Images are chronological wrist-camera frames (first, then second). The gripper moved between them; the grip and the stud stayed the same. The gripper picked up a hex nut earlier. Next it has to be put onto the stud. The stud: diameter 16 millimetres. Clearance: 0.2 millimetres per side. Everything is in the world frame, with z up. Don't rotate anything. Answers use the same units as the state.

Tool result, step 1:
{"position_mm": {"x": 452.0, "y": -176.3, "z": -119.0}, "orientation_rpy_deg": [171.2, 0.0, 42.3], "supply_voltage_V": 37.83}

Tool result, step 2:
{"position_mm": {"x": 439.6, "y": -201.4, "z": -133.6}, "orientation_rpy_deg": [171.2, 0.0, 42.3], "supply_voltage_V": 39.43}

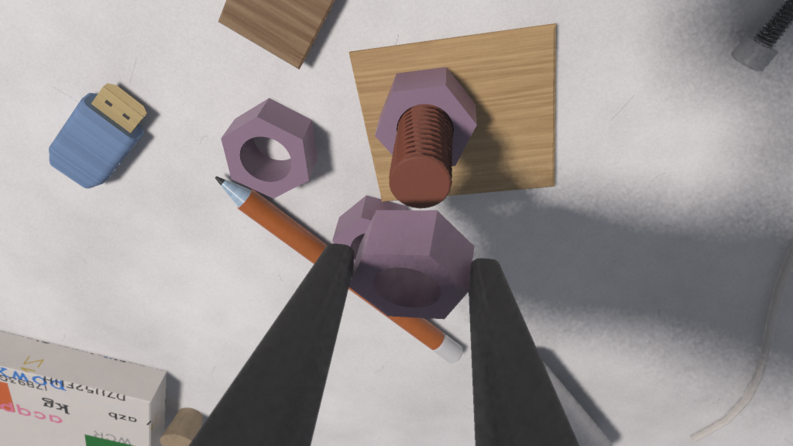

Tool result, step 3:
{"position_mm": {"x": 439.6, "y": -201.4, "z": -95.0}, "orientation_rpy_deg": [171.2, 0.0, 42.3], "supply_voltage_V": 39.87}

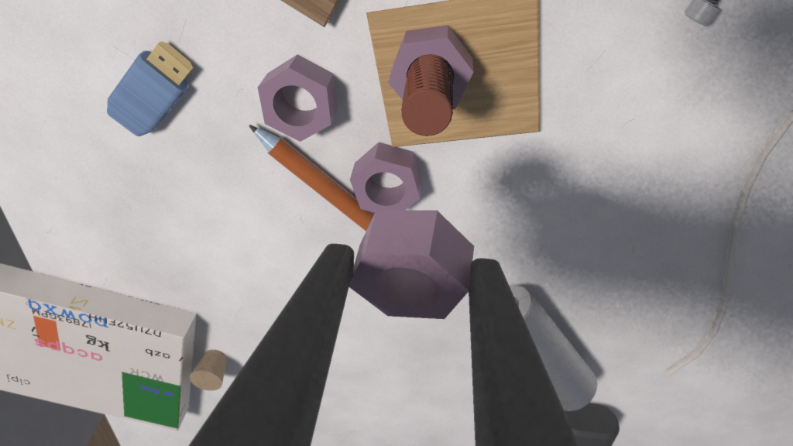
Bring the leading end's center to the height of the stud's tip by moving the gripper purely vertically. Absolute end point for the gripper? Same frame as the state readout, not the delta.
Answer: {"x": 439.6, "y": -201.4, "z": -140.0}
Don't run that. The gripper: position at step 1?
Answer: {"x": 452.0, "y": -176.3, "z": -119.0}
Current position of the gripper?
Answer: {"x": 439.6, "y": -201.4, "z": -95.0}
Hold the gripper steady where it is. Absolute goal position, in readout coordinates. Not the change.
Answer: {"x": 439.6, "y": -201.4, "z": -95.0}
